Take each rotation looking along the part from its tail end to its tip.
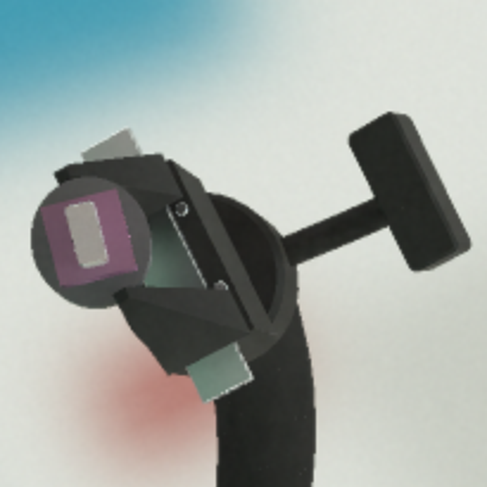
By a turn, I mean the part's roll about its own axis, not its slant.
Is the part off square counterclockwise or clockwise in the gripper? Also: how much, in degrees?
12 deg counterclockwise

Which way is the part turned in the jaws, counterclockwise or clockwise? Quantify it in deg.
12 deg counterclockwise
